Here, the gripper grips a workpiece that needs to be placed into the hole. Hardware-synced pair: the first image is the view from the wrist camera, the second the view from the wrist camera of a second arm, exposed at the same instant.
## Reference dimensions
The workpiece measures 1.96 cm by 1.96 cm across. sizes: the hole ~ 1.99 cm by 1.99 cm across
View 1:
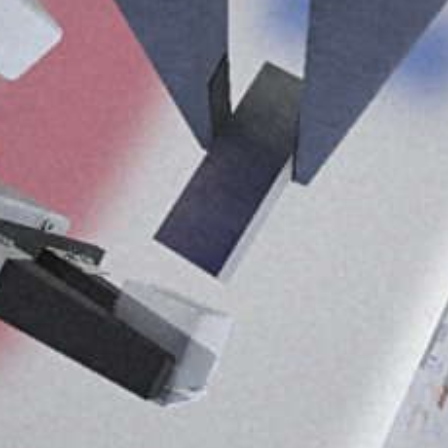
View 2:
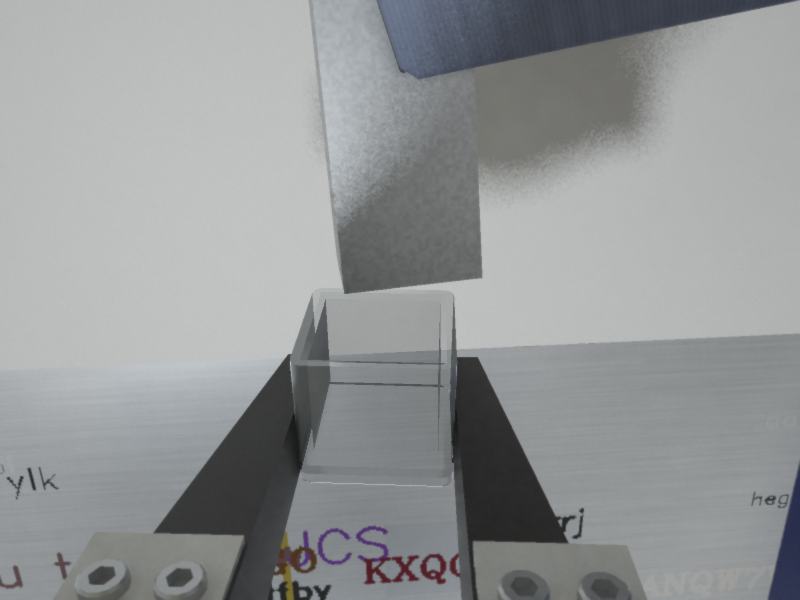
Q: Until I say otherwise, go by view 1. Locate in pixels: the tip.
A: [191, 262]

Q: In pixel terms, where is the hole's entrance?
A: [181, 298]

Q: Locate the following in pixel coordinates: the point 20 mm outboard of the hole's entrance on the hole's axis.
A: [209, 229]

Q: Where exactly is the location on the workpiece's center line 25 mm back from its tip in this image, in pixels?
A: [240, 183]

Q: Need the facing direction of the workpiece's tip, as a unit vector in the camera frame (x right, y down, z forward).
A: [-0.52, 0.83, -0.20]

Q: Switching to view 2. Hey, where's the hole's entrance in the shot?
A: [378, 324]

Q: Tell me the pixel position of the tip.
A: [404, 267]

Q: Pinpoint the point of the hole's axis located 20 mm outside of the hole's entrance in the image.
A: [376, 205]

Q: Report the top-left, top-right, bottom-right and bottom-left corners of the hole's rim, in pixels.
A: [325, 294], [440, 296], [441, 359], [306, 356]

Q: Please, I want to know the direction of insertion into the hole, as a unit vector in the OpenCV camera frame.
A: [0.00, 0.88, 0.47]

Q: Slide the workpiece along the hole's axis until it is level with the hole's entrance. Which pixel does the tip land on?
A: [404, 323]

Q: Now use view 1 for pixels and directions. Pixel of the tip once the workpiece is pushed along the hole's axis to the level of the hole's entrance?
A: [176, 298]

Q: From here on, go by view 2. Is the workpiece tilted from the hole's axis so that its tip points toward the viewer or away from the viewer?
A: toward

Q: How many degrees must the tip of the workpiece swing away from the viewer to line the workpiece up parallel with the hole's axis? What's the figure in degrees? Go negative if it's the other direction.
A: 9

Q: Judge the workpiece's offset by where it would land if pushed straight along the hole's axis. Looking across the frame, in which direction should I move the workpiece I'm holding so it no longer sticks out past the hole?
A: To the left.

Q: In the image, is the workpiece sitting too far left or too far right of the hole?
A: Right

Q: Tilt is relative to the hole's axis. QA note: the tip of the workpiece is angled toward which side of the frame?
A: Right

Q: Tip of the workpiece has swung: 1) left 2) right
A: 2

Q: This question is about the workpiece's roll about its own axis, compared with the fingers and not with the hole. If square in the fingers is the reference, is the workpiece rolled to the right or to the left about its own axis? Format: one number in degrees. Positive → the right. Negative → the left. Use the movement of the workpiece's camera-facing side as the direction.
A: 0

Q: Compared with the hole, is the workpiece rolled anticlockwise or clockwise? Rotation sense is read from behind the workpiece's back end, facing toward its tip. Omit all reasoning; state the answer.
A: anticlockwise
